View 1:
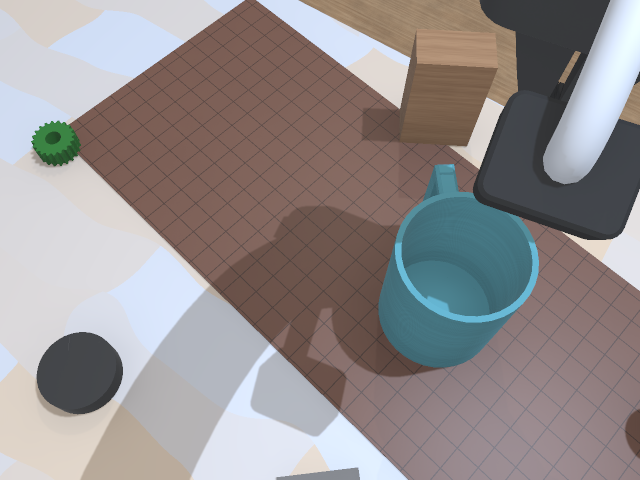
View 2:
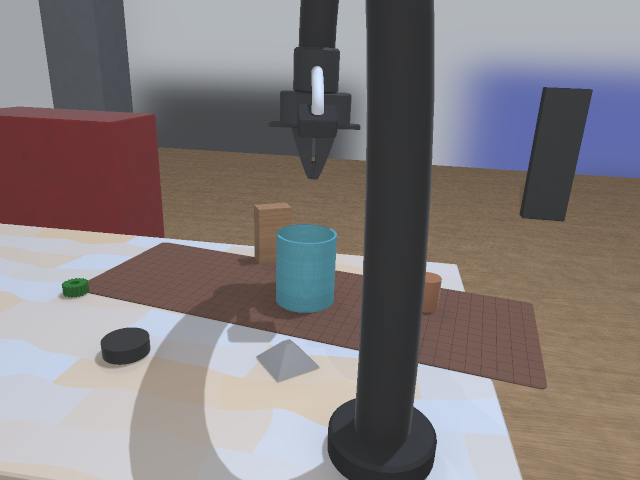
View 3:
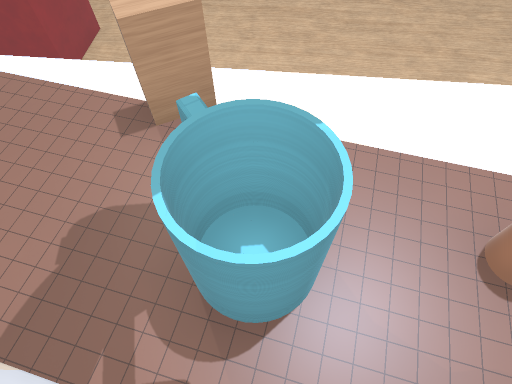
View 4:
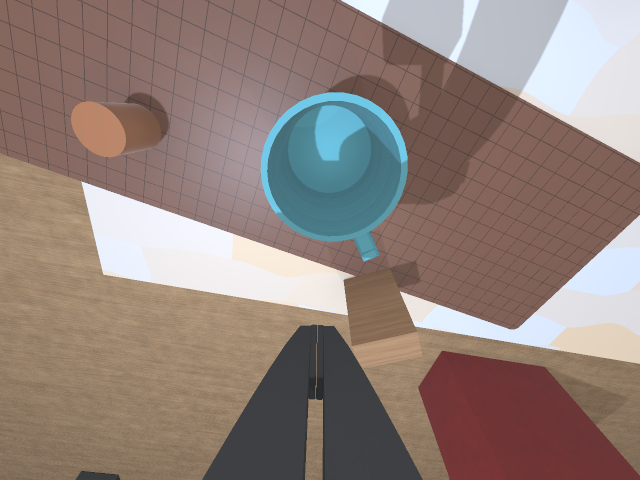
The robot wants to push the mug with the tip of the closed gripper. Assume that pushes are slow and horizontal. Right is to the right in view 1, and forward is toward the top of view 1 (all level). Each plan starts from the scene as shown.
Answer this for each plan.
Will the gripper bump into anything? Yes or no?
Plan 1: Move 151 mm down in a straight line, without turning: Yes
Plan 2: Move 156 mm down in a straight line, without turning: Yes
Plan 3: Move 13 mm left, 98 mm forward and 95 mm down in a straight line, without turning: Yes
